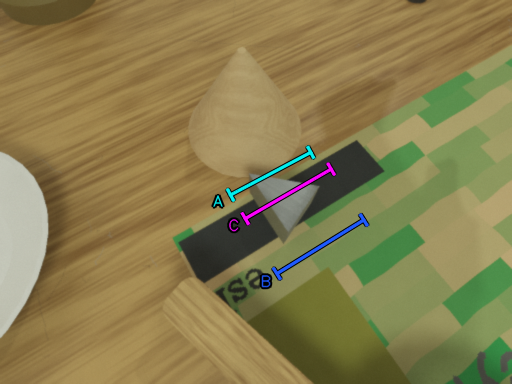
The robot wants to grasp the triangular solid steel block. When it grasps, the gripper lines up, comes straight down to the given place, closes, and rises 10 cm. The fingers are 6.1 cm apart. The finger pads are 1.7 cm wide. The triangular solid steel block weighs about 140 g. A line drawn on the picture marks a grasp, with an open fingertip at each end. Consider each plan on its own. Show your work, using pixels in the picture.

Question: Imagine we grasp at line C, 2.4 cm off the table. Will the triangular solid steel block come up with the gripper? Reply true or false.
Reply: Open fingertips: (245, 218) and (331, 169)
Way in: clear.
The fingers overlap it by 0.4 cm from their tips.
Width at the pads: 3.0 cm
Once gripped, the pads press on it head-on.
Weight: about 140 g
Center of mass: (282, 205), 0.2 cm horizontally from the middle of where it's gripped
The pads can hold that.
Answer: true

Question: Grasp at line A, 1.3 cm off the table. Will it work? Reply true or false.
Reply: Open fingertips: (230, 194) and (310, 152)
Way in: clear.
The fingers overlap it by 1.4 cm from their tips.
Width at the pads: 0.7 cm
Once gripped, the pads press on it about 25° from head-on.
Weight: about 140 g
Center of mass: (282, 205), 2.0 cm horizontally from the middle of where it's gripped
The pads can hold that.
Answer: true
